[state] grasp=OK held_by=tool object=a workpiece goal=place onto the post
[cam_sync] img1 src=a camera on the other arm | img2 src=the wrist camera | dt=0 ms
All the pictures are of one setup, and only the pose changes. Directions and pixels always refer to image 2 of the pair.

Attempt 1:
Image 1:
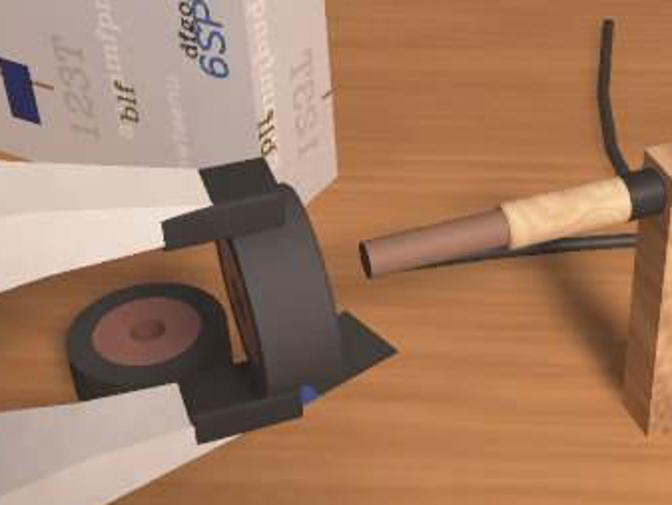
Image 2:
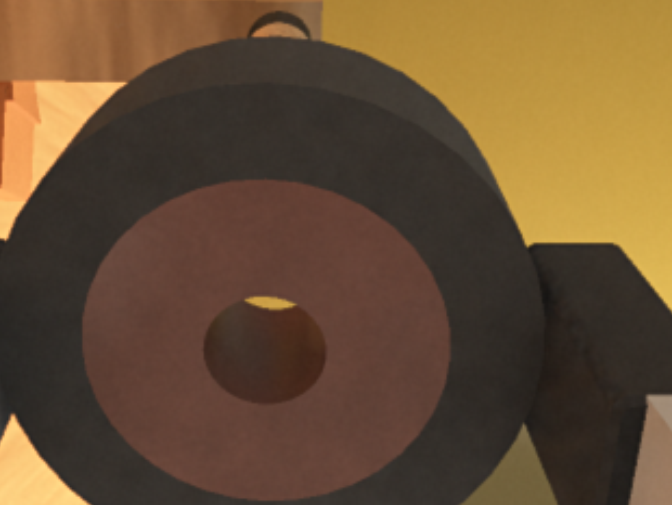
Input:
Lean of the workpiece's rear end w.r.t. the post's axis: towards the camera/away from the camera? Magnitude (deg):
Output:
0.0 degrees

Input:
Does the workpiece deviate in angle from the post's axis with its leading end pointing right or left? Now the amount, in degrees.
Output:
Right, 2.2 degrees

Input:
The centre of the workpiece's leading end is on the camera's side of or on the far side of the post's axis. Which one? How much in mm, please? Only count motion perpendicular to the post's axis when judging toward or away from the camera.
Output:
Far side, 2 mm

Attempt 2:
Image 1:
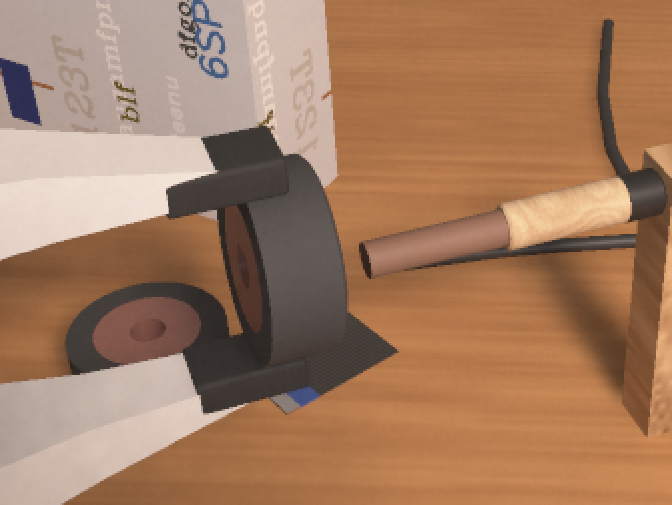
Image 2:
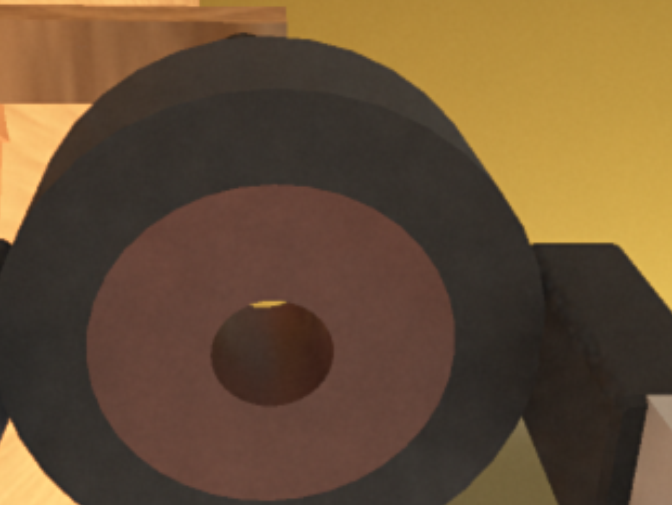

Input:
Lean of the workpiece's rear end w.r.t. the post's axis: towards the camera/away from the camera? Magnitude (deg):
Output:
Away, 1.2 degrees

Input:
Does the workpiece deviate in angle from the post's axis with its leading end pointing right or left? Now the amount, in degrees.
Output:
Left, 3.1 degrees

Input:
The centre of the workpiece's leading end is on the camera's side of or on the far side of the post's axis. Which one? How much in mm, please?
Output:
Camera's side, 2 mm

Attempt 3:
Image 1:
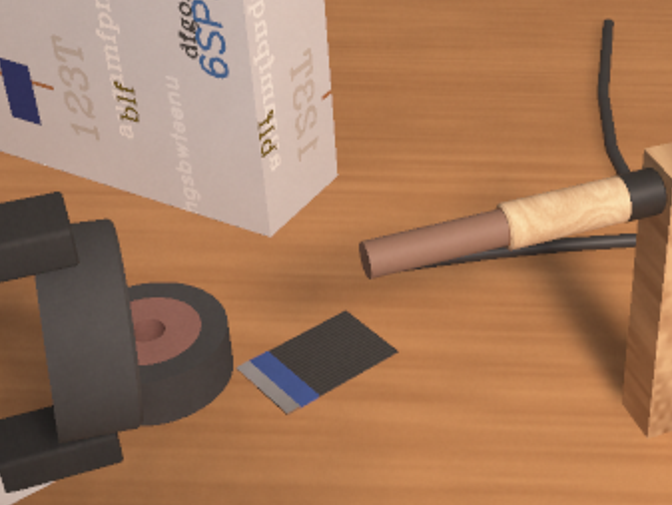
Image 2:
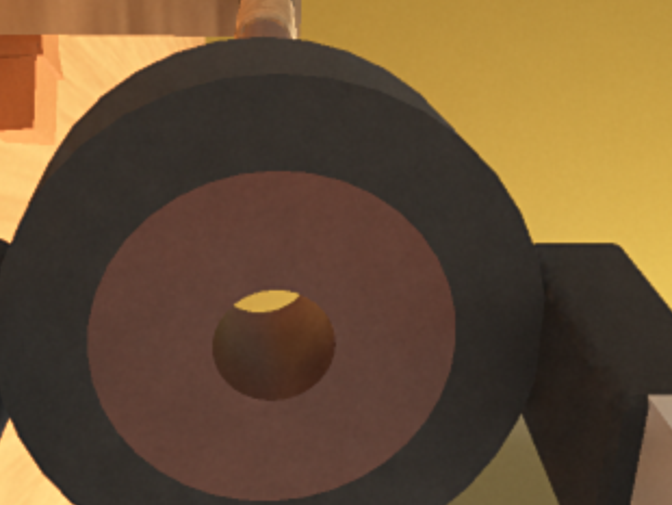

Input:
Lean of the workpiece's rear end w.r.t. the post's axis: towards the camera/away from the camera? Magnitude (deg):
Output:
Towards, 2.6 degrees

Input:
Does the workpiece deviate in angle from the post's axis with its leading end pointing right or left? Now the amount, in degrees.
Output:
Left, 4.2 degrees

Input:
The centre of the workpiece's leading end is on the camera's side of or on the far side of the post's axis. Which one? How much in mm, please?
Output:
Far side, 2 mm
